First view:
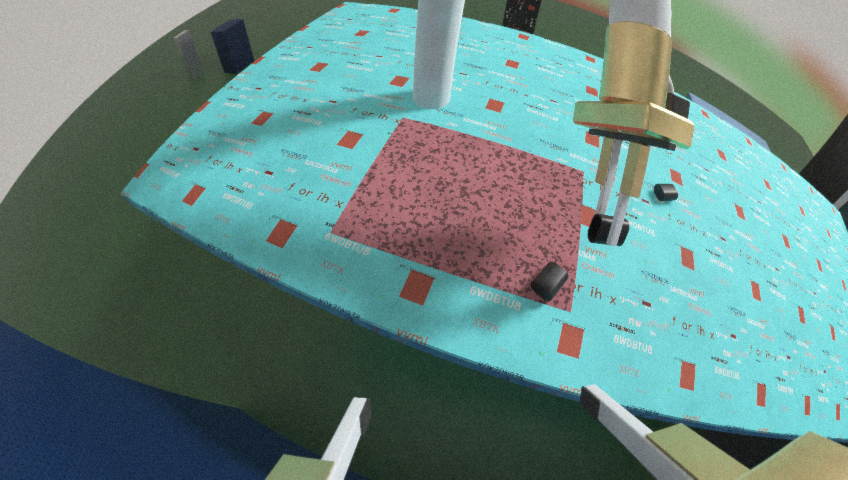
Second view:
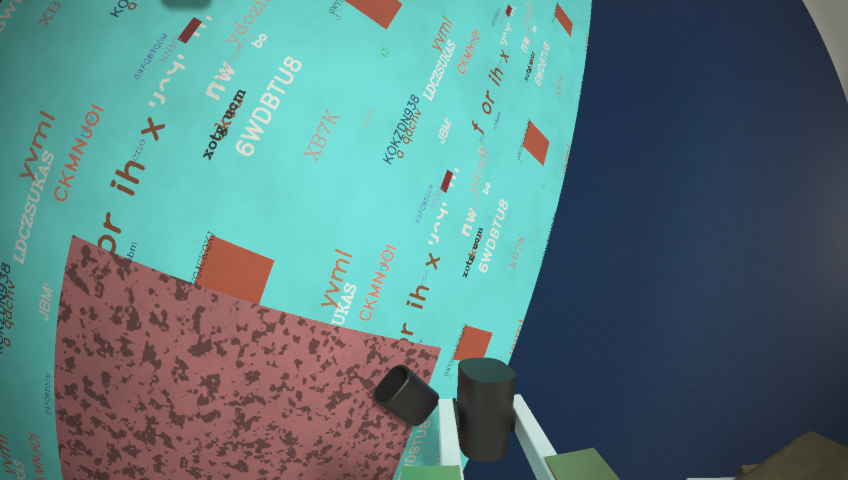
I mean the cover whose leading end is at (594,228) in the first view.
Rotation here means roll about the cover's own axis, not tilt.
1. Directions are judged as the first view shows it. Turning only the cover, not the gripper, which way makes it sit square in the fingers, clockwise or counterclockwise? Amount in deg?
10° counterclockwise
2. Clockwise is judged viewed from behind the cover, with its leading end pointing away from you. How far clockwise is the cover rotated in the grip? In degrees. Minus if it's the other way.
-10
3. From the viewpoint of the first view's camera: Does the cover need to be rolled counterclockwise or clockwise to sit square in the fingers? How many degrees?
10° counterclockwise
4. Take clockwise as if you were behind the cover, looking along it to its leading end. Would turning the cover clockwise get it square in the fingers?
Yes
